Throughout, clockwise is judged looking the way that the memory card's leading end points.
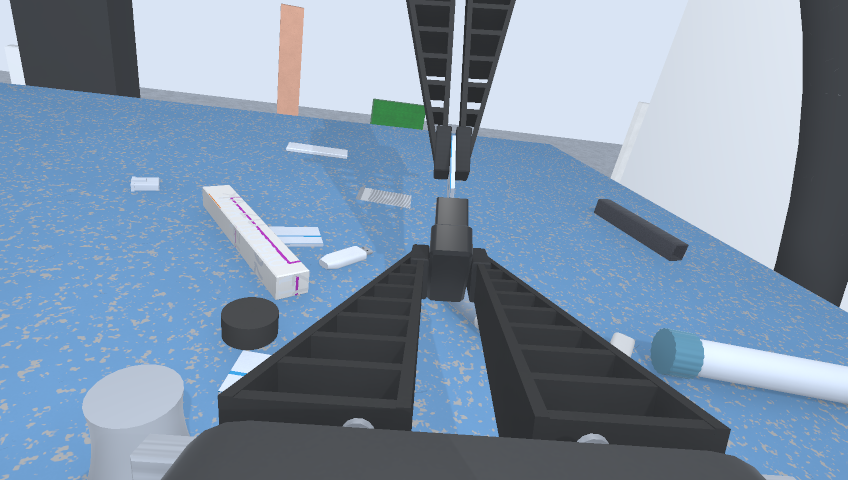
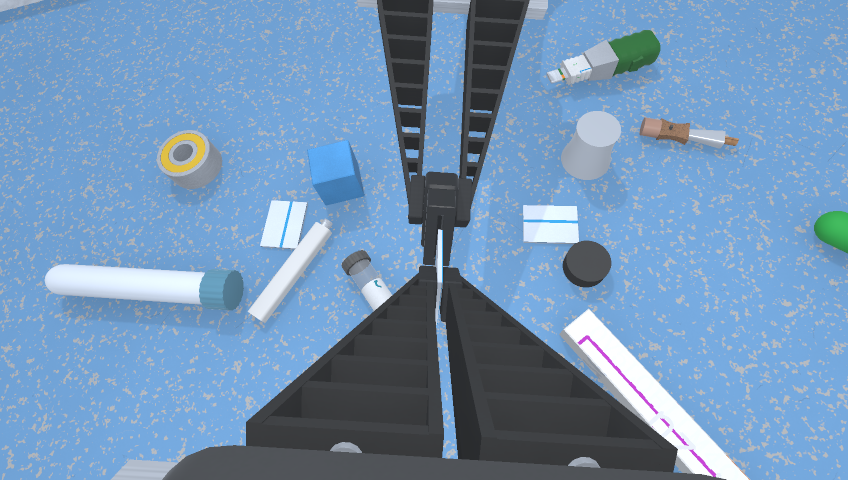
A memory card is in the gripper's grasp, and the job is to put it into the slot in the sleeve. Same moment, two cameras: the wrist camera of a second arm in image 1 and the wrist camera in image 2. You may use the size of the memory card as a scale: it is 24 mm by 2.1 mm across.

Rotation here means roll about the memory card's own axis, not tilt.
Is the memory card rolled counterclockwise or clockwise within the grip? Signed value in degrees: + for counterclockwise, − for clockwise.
0.0
